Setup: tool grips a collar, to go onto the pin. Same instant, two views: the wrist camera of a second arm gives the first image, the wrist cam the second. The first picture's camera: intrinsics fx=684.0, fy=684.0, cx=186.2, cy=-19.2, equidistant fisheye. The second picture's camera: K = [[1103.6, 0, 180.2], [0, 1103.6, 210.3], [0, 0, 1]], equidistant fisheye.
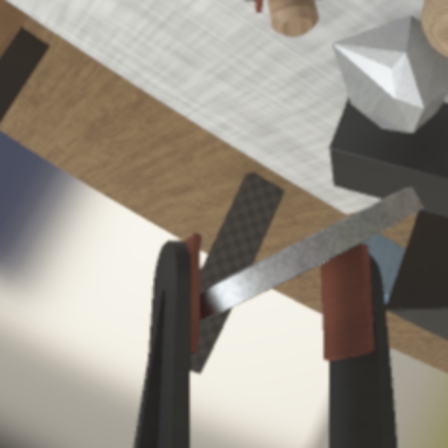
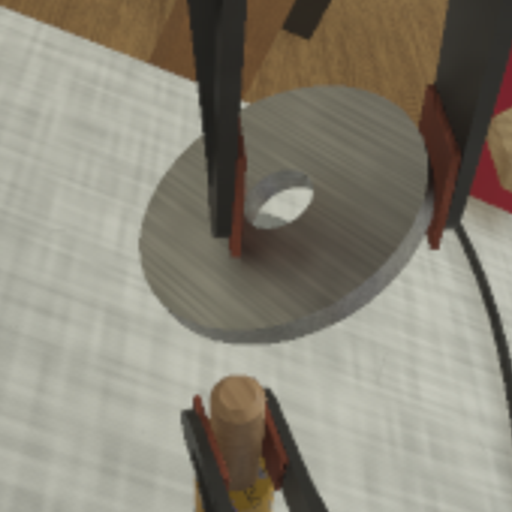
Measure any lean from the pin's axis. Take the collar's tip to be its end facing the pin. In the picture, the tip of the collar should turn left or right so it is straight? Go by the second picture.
left
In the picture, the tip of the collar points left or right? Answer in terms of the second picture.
right
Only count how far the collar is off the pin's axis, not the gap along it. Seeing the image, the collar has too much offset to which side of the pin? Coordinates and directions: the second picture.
The right
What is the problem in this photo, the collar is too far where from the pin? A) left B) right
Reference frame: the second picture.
B
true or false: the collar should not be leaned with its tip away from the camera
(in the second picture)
false
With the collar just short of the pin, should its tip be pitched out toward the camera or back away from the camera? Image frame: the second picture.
Back away from the camera
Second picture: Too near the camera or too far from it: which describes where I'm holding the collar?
Too far from it.
